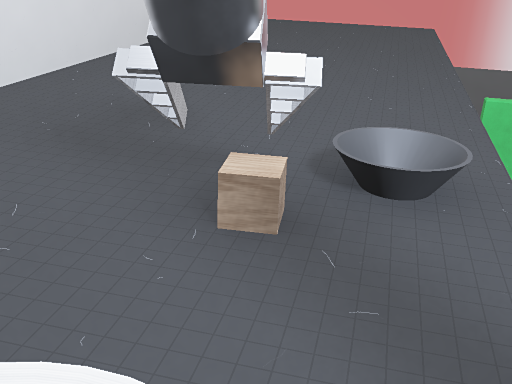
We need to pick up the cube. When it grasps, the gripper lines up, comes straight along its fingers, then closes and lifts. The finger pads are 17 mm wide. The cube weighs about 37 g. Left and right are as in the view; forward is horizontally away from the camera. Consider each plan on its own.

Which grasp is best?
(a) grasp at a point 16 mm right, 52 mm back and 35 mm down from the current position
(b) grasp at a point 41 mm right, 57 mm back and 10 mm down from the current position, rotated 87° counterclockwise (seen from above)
(a)

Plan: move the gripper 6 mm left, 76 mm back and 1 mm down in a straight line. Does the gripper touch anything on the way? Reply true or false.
false

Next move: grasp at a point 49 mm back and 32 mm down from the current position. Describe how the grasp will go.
A finger hits the cube on the way in.
